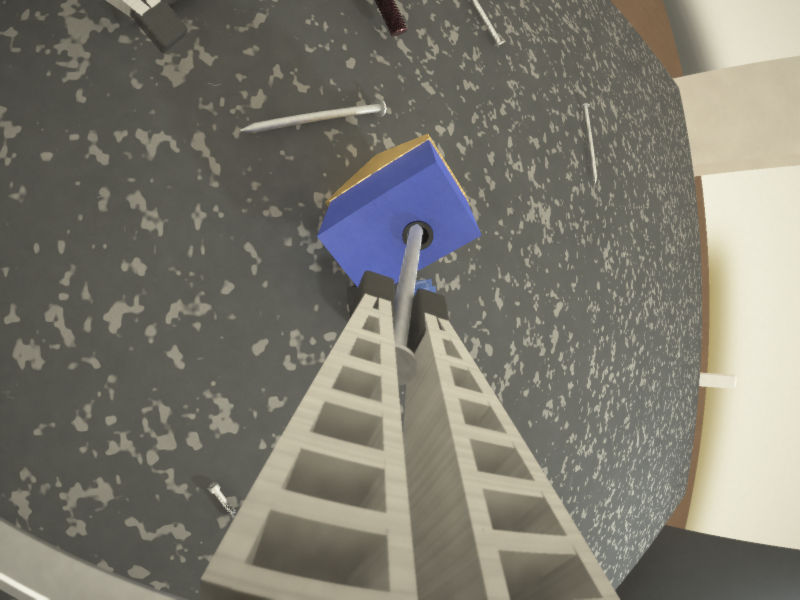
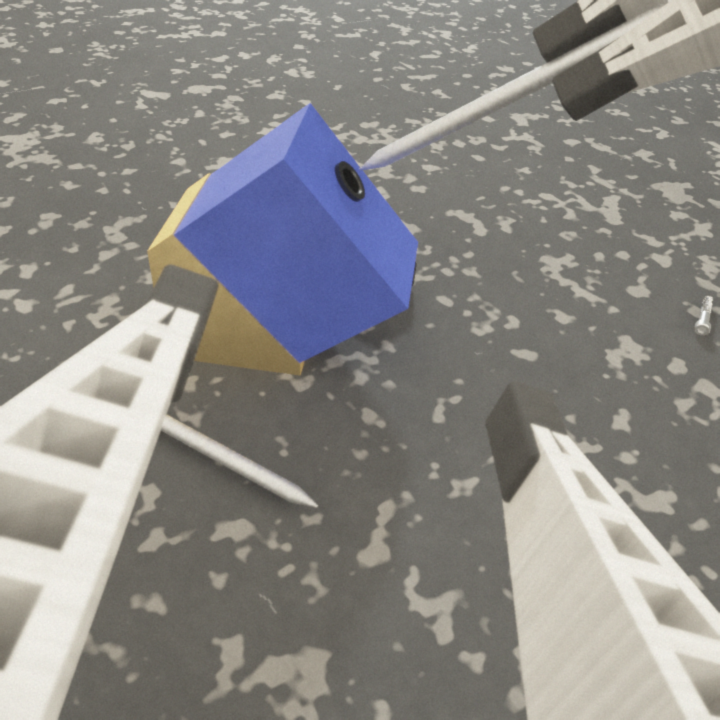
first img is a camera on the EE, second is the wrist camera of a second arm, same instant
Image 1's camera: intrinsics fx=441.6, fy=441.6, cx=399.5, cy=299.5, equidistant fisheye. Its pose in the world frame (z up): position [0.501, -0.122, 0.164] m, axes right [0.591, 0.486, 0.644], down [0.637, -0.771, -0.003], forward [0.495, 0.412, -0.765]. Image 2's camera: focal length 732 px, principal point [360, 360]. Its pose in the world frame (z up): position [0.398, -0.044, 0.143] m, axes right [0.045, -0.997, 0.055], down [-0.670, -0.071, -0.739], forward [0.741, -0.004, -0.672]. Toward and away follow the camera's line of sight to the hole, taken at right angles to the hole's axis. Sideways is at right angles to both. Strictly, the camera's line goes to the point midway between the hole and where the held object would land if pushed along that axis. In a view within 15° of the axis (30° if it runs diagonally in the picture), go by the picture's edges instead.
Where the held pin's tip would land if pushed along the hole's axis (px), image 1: [416, 217]
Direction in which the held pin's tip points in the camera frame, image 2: [-0.81, 0.27, 0.52]
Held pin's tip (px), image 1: [417, 224]
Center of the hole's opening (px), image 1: [417, 236]
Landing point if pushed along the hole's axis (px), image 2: [340, 182]
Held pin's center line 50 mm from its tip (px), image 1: [403, 300]

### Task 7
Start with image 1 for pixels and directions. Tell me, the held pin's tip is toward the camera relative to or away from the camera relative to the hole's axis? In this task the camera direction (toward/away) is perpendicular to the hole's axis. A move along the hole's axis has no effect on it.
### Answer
Toward

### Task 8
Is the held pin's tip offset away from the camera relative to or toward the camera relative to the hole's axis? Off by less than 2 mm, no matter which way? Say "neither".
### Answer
Toward
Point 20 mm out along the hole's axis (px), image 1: [420, 263]
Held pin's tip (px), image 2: [360, 169]

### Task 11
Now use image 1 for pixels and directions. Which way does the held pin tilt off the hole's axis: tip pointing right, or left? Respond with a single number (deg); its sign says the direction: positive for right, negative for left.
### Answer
5

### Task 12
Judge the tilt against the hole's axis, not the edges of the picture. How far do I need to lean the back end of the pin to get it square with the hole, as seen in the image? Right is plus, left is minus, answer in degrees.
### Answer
5°
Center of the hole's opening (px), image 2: [352, 180]
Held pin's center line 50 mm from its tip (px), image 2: [557, 69]

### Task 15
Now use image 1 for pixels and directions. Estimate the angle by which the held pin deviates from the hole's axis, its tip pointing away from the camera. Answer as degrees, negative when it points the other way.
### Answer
3

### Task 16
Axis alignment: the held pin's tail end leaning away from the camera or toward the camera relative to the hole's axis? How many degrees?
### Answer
Toward, 3 degrees
